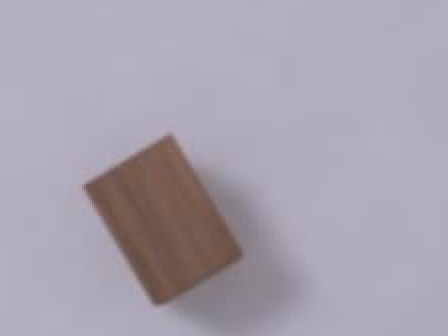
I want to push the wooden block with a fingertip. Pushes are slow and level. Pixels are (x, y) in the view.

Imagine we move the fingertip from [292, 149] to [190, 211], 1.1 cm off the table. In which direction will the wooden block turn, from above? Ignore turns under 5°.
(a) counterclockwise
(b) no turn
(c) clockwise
b
